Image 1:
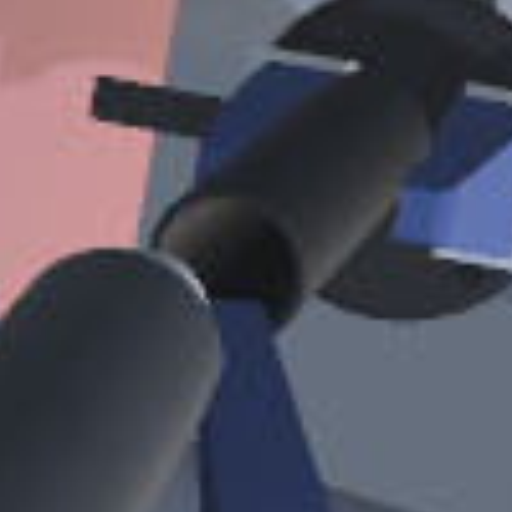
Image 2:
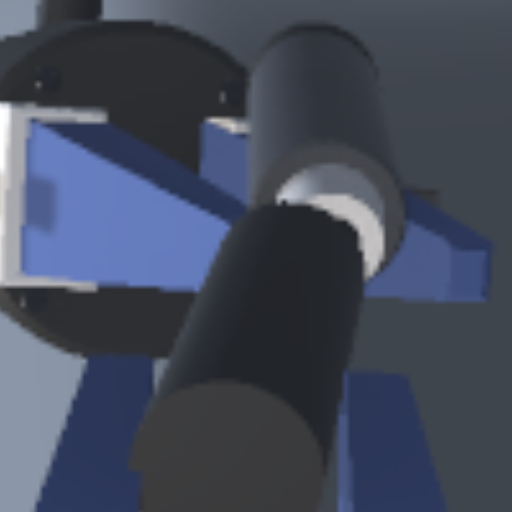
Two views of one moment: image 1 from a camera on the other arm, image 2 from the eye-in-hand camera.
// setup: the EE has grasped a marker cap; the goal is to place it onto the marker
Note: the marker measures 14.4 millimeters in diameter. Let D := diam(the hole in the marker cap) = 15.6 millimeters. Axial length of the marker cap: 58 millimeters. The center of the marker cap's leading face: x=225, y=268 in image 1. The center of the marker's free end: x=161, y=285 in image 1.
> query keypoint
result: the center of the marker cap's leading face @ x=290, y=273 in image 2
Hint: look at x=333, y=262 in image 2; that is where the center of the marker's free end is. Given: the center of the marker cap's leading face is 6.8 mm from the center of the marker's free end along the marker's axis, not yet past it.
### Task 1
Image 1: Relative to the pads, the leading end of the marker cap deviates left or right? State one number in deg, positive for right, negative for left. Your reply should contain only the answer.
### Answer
-6.8
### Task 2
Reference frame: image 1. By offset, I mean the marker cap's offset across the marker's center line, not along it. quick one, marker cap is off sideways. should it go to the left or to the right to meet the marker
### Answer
to the left
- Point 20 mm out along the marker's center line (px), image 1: x=202, y=226
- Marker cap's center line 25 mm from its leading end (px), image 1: x=292, y=204
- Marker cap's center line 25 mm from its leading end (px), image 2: x=266, y=347
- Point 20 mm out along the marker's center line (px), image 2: x=340, y=319
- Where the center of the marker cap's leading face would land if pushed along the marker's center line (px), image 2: x=289, y=254
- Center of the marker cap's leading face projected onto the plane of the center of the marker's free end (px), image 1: x=212, y=290
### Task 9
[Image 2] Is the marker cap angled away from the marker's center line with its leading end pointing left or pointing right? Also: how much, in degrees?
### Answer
Right, 6.7°
